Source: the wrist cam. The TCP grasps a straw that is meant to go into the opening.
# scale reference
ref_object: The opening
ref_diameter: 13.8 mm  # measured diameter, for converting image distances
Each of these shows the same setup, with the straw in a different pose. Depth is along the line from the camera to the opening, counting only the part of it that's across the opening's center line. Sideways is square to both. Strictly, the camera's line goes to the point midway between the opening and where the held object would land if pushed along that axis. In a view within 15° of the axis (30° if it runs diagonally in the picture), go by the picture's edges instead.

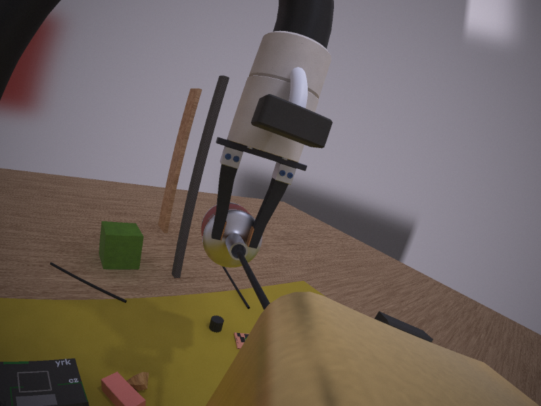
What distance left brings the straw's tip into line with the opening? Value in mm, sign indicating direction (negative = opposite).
0.0
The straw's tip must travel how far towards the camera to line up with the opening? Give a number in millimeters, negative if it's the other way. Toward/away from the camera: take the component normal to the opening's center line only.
-1.5
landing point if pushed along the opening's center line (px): (237, 250)
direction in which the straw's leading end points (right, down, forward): [-0.27, -0.15, 0.95]

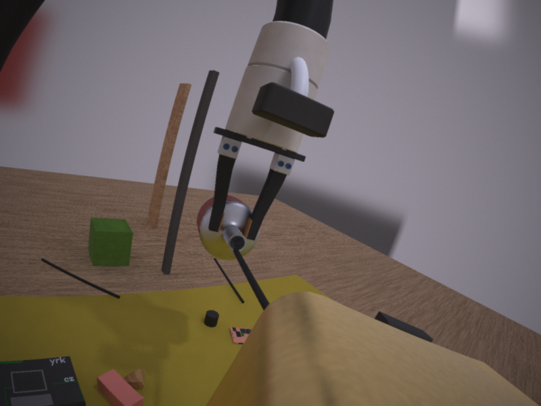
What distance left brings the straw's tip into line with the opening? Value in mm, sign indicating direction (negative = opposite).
-4.8
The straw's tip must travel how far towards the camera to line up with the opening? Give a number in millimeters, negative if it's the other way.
2.2
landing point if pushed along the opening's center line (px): (234, 247)
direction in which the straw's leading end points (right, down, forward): [-0.30, -0.18, 0.94]

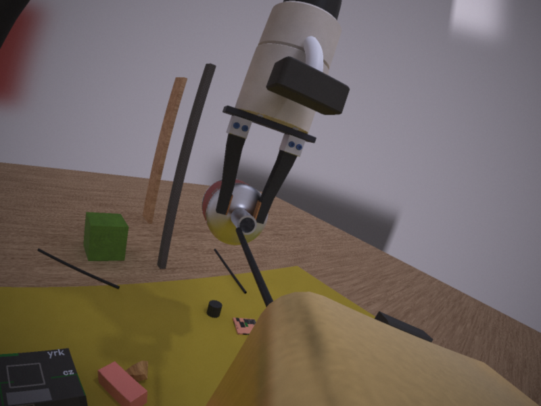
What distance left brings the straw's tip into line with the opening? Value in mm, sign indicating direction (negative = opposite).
-8.5
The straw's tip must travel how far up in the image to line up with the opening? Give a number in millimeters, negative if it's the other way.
2.9
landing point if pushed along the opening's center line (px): (237, 229)
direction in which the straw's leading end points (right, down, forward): [-0.28, -0.33, 0.90]

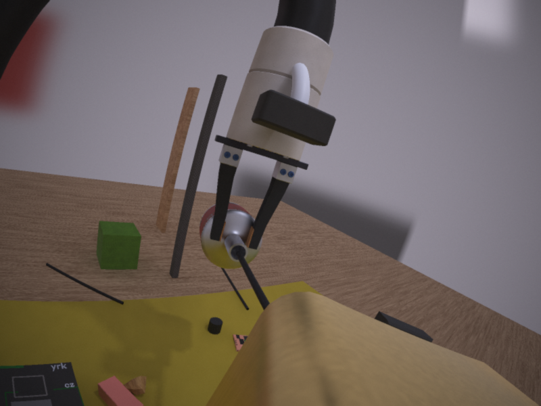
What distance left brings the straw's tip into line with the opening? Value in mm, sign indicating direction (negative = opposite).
0.0
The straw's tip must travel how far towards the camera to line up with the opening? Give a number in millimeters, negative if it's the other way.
0.0
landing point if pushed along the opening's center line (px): (238, 252)
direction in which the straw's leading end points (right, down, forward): [-0.28, -0.16, 0.95]

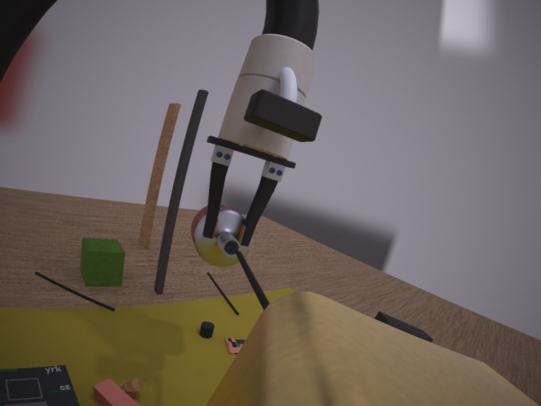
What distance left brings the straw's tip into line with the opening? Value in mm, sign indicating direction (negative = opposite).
3.6
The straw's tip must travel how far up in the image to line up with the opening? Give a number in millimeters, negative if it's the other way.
2.1
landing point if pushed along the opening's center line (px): (235, 249)
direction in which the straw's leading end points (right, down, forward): [-0.28, -0.16, 0.95]

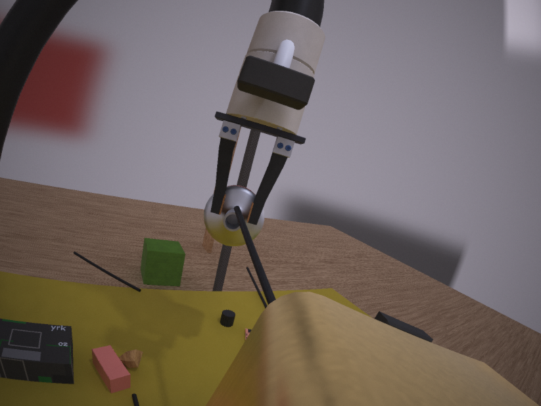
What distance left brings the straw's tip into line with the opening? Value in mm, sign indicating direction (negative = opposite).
4.1
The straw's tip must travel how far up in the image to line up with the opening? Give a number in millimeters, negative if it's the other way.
-14.2
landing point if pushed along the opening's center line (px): (237, 206)
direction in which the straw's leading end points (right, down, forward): [-0.29, -0.48, 0.83]

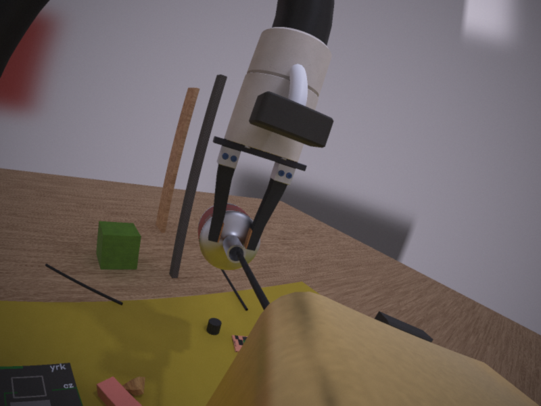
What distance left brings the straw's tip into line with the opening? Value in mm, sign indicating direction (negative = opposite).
2.2
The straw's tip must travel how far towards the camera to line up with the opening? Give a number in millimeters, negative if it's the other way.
-0.3
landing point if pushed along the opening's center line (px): (238, 252)
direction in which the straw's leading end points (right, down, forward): [-0.28, -0.15, 0.95]

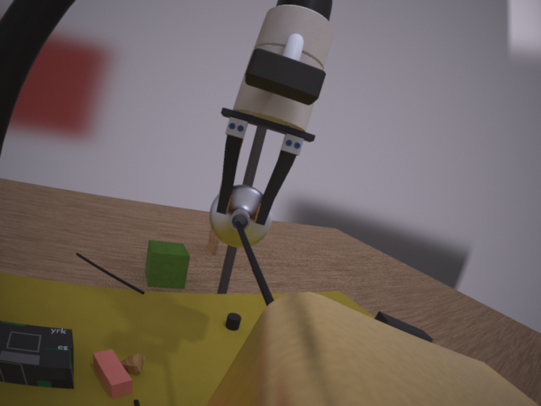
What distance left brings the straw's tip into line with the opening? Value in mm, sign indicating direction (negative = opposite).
-1.3
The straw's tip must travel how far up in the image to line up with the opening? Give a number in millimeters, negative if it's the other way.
1.0
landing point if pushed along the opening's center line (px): (238, 223)
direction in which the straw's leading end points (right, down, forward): [-0.28, -0.37, 0.88]
